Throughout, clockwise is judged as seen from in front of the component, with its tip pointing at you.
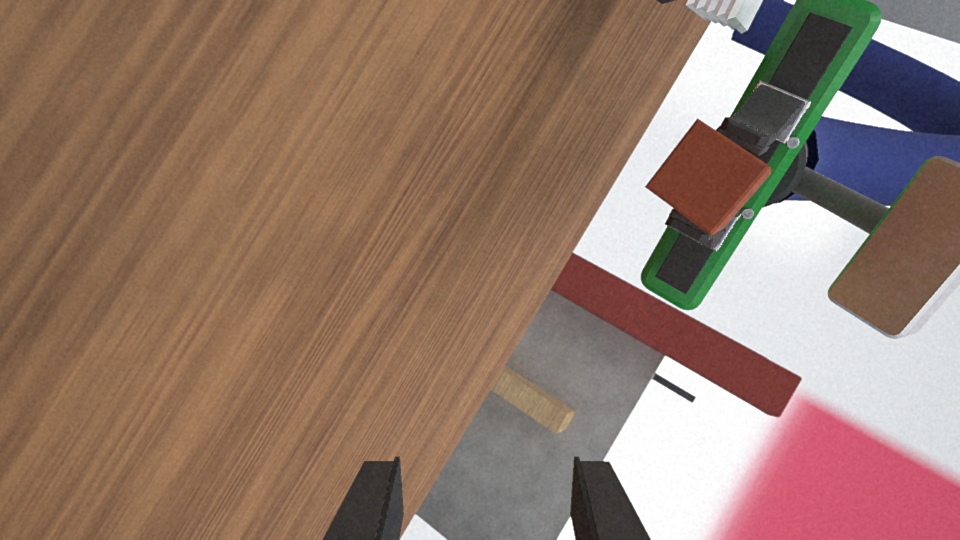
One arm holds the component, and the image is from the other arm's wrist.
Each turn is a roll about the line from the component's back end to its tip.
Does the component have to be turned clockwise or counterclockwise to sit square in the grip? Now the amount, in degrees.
counterclockwise, 8.5°
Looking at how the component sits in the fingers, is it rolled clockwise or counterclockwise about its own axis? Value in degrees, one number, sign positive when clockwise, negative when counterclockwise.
8.5
